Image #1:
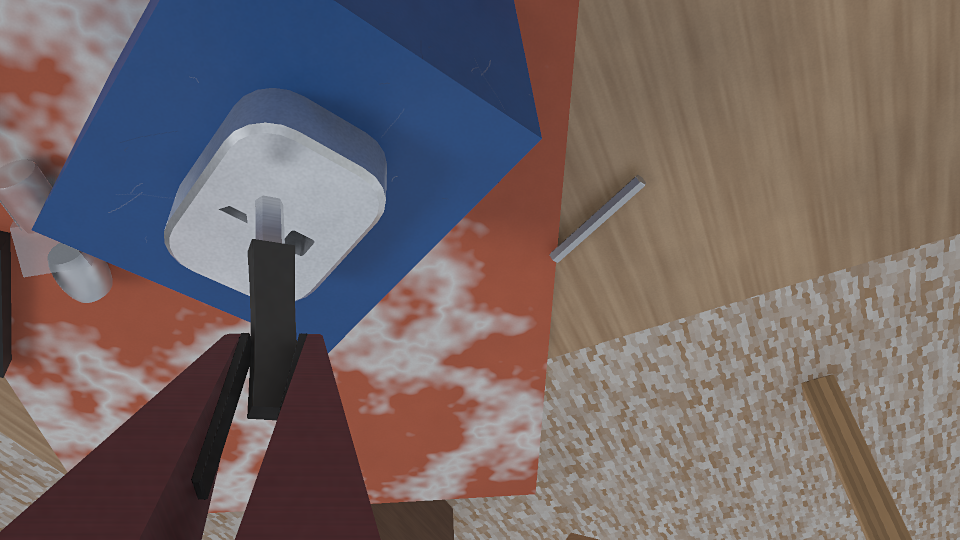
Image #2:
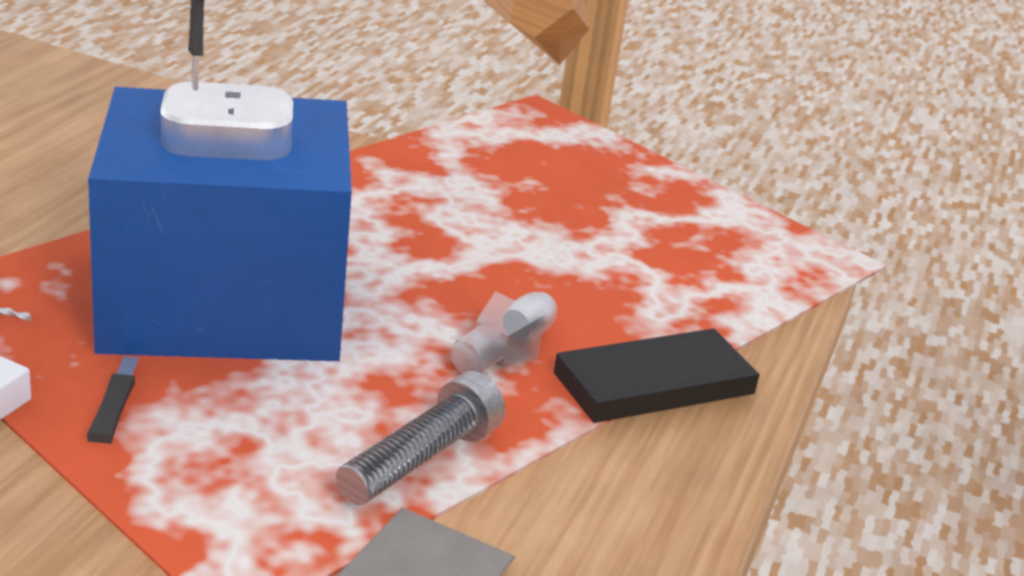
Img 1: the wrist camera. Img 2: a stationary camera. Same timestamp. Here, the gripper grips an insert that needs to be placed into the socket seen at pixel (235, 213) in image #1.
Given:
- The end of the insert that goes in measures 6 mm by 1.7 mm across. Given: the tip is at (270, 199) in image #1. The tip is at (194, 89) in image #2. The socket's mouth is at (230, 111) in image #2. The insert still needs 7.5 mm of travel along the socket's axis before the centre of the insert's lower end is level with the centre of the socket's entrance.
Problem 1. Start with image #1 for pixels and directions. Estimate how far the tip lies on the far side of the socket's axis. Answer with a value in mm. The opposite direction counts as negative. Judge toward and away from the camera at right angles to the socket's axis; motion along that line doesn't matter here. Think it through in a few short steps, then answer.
Image #1: tip at (270, 199), socket at (235, 213)
Image #2: tip at (194, 89), socket at (230, 111)
Let g be the gap along the axis, d the offset away from image #1's camera, and s the offset to the right in image #1
s ≈ 6.5 mm
In image #1 it looks -4.5 mm out along the axis: 0.66 g + 0.75 d - 0.02 s = -4.5
In image #2 it looks -13.9 mm across the axis (right is positive): 0.96 d - 0.29 s = -13.9
Solving: g = 7.6 mm, d = -12.5 mm
Answer: -12.5
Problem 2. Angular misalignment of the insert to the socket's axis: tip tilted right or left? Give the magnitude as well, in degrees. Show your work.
Tip at (270, 199)
50 mm back along its center line: (274, 404)
If it were straight, that would be at (233, 389)
The difference has a component of 44.2 px right
At about 6.04 px/mm, that's 44.2 / 6.04 = 7.3 mm
Its rear end leans asin(7.3 / 50) = 8° that way, so its tip points left
Answer: 8° left
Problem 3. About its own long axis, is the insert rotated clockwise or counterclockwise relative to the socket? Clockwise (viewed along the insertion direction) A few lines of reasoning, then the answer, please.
Across its tip, its midline runs from (256, 197) to (284, 201)
Matched to the socket, that would run from (257, 194) to (282, 204)
So it's rolled about 15° counterclockwise
Answer: Counterclockwise
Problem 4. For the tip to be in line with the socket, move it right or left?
Left
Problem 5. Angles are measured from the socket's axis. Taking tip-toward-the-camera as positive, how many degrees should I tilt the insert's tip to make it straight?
-4 degrees
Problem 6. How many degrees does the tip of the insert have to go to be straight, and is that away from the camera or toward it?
4°, away from the camera
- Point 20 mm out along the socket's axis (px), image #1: (220, 275)
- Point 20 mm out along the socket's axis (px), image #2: (231, 63)
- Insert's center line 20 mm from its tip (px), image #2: (196, 37)
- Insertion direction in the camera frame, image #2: [-0.12, 0.85, 0.51]
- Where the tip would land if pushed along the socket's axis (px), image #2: (194, 106)
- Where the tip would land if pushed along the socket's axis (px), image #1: (274, 177)
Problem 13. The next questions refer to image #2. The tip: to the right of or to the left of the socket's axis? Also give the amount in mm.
13.9 mm left
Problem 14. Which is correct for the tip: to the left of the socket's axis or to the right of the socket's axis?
Left
